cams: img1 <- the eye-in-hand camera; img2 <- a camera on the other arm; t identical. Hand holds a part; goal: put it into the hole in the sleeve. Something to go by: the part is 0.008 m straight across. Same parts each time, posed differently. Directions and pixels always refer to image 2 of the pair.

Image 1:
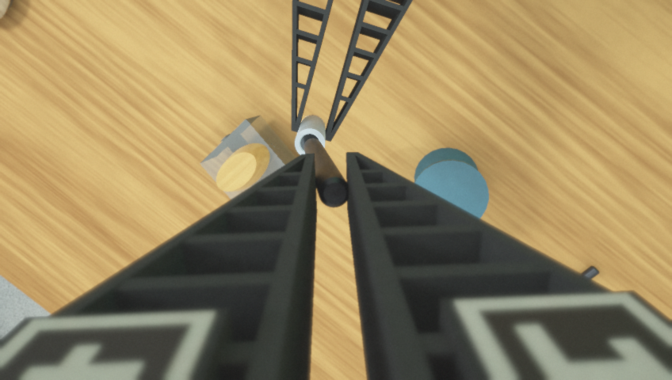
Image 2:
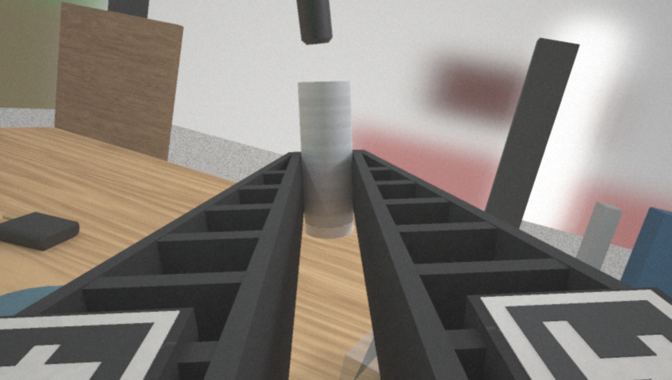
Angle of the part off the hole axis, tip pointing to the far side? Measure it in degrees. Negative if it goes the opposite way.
+6

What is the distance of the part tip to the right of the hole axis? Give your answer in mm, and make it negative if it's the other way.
-1
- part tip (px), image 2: (317, 43)
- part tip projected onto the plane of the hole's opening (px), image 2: (319, 81)
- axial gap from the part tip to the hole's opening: 9 mm

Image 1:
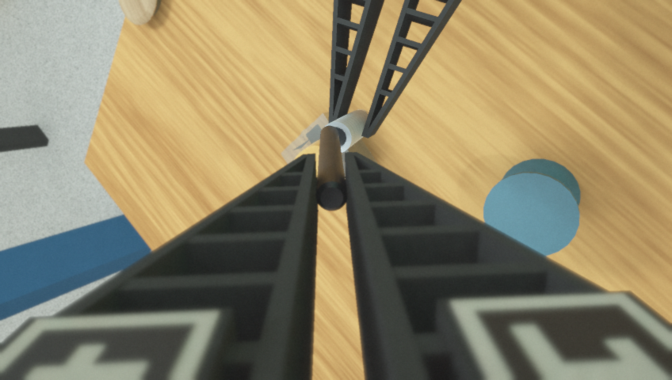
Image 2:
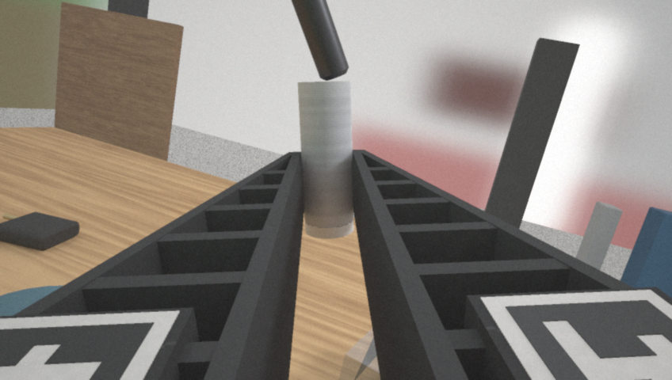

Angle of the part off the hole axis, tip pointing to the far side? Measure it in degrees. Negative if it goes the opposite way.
+6

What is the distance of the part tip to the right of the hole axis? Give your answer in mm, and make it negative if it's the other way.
+3
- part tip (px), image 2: (336, 76)
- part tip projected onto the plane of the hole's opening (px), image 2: (336, 81)
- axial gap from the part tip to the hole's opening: 1 mm

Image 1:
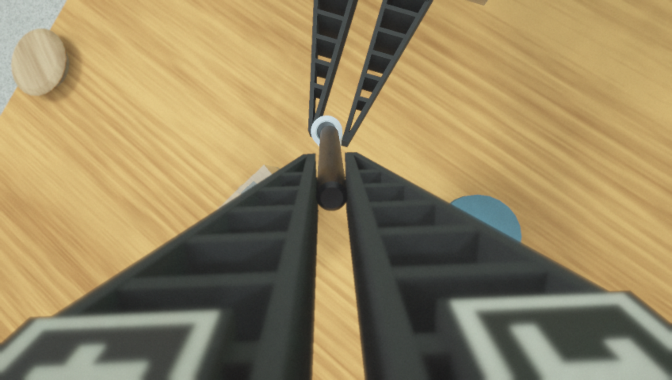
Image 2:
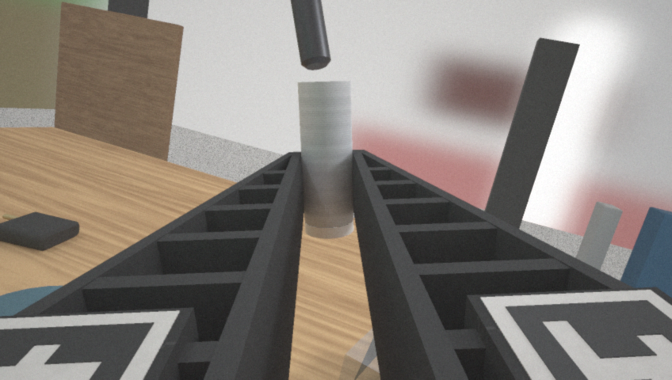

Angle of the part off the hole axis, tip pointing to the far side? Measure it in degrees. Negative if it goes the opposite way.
-16

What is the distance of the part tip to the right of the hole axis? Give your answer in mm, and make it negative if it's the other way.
-2
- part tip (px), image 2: (316, 66)
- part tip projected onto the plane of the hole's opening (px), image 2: (317, 81)
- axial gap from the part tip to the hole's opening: 4 mm

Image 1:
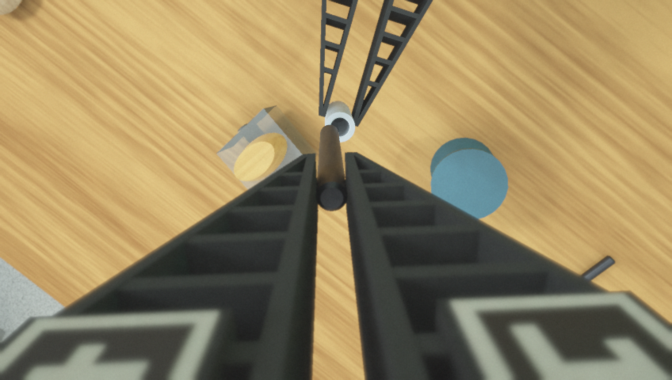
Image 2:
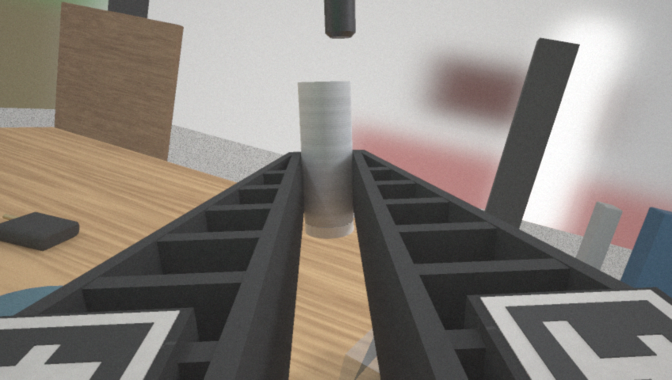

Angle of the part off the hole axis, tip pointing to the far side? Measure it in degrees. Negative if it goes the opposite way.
0

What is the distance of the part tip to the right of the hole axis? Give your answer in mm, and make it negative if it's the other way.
+5
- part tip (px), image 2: (340, 37)
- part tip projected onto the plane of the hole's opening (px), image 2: (341, 81)
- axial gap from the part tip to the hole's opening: 11 mm

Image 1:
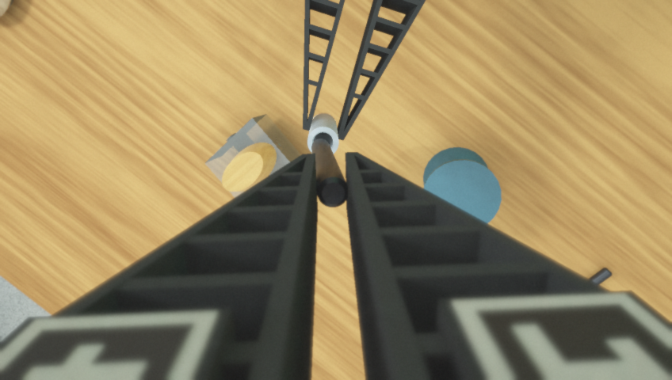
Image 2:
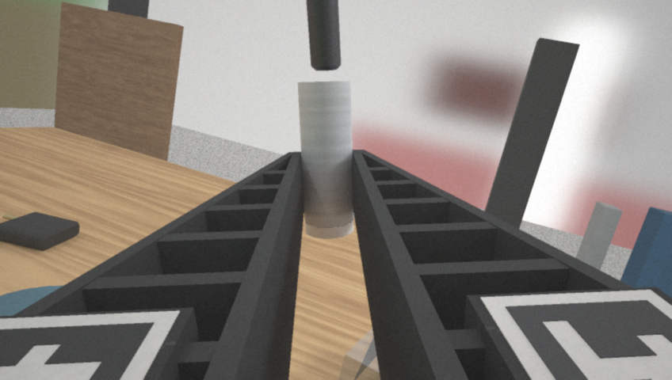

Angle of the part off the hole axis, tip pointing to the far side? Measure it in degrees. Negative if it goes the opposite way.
+6

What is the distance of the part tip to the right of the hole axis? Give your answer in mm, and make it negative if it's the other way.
+1
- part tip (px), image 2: (326, 70)
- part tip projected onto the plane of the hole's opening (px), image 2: (326, 81)
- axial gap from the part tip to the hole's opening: 3 mm

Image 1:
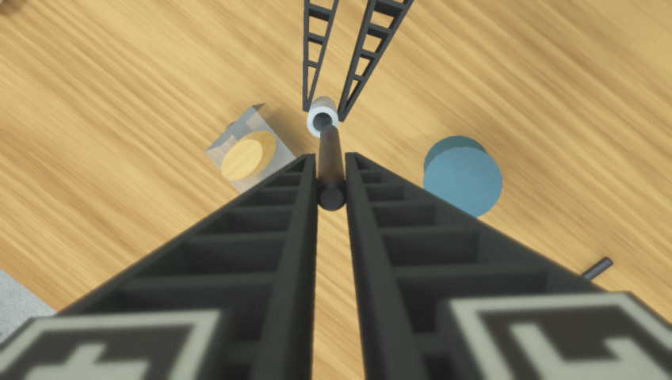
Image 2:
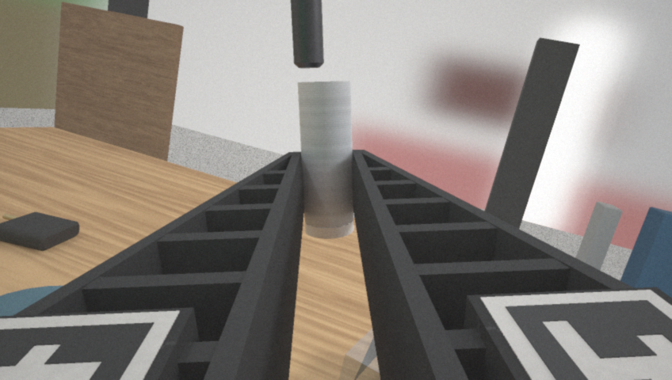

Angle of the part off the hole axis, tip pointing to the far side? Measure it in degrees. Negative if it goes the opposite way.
0

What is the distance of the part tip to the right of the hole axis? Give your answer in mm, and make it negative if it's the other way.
-4
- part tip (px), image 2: (309, 67)
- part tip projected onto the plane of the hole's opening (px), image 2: (309, 82)
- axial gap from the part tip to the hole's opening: 4 mm
